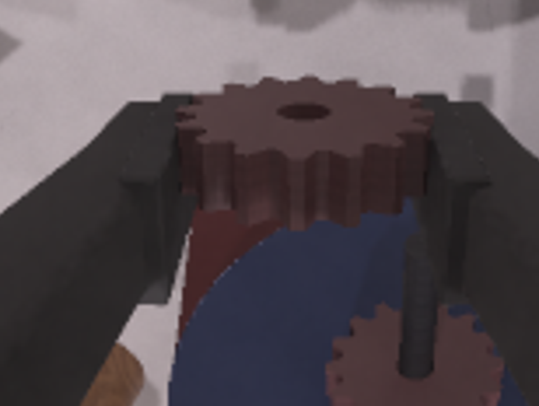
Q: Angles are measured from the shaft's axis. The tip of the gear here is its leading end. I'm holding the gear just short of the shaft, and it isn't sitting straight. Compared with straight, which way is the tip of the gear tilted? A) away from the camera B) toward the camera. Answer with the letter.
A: B
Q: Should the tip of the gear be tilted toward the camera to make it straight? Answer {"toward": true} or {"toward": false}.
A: {"toward": false}
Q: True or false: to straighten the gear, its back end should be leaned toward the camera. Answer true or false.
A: true
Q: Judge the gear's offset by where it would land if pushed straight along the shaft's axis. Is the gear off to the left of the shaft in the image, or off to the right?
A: It's off to the left.
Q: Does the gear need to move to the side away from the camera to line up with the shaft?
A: Yes
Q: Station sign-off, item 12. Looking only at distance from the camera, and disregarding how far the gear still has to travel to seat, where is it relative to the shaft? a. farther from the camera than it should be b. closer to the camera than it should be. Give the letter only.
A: b
